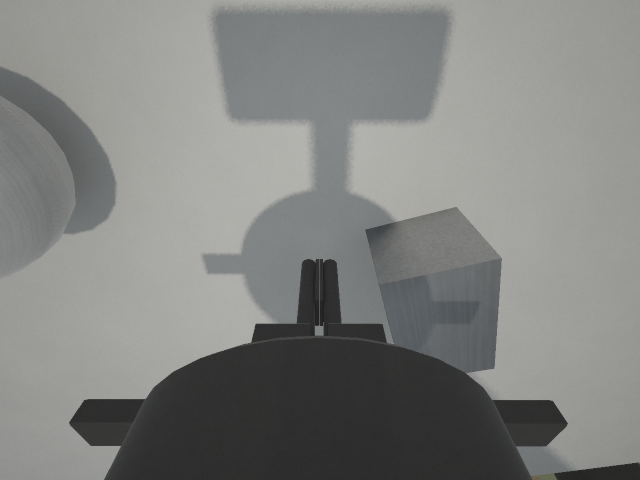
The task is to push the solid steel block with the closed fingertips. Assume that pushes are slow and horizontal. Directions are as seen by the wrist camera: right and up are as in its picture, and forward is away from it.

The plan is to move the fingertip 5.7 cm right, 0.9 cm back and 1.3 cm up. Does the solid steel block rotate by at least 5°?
Yes.

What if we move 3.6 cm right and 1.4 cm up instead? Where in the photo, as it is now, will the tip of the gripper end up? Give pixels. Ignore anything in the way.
(405, 236)

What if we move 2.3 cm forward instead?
(318, 266)
